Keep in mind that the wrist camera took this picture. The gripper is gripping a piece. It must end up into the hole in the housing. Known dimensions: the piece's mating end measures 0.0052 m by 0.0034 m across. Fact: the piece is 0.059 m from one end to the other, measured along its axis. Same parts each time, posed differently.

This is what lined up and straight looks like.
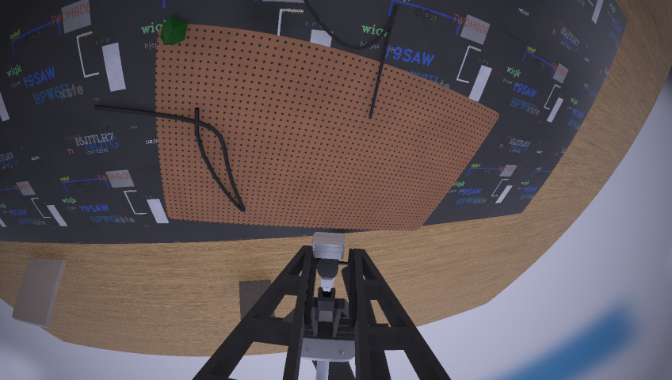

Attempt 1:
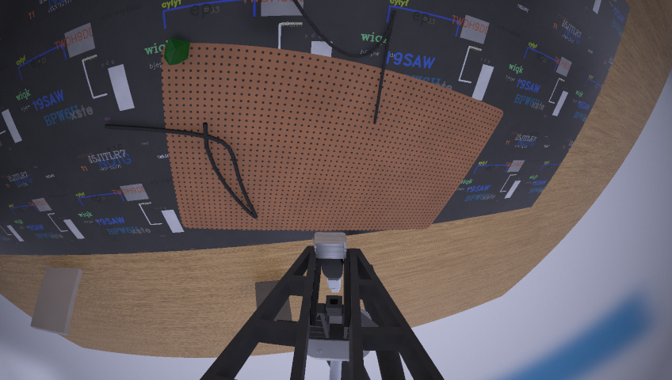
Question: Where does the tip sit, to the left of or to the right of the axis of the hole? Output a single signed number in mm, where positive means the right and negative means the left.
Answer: 1

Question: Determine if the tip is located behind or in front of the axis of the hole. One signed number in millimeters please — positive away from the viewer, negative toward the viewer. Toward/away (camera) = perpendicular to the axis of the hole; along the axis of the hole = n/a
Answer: 0

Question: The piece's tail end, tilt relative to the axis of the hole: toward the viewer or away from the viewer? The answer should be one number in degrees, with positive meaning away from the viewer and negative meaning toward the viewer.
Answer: 2

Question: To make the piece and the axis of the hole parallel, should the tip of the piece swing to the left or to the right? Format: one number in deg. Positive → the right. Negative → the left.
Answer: -1

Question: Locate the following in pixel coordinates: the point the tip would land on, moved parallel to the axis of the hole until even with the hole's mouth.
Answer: (336, 302)

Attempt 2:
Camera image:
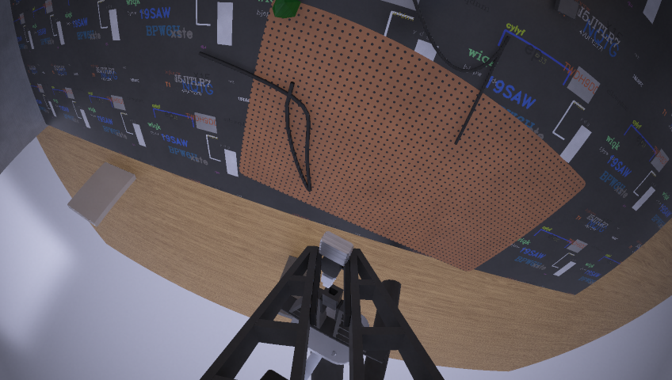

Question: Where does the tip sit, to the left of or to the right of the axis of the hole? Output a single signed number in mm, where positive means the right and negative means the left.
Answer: -4

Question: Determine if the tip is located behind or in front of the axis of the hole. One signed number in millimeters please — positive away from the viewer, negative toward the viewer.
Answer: 1

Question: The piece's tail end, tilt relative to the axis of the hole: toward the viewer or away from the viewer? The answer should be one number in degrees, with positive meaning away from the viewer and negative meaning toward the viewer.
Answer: -3

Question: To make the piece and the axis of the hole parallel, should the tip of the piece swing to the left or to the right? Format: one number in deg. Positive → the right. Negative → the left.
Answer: 4

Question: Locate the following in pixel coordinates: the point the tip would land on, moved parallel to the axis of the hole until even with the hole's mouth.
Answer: (326, 290)

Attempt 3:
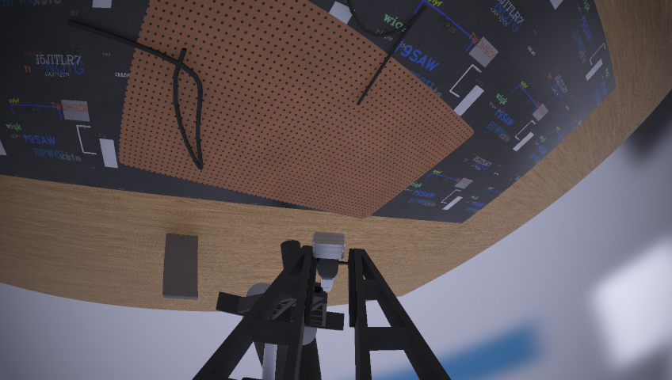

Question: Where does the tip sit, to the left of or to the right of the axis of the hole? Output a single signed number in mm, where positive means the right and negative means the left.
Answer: 5

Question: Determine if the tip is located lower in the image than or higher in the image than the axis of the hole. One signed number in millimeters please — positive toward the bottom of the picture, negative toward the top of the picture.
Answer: 0

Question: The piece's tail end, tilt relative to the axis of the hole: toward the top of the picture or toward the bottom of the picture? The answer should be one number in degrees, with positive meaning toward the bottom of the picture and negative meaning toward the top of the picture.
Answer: -6

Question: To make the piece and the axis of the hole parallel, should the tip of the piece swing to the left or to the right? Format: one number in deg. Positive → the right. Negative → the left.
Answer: -18

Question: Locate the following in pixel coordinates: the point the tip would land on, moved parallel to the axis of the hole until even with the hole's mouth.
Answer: (324, 290)
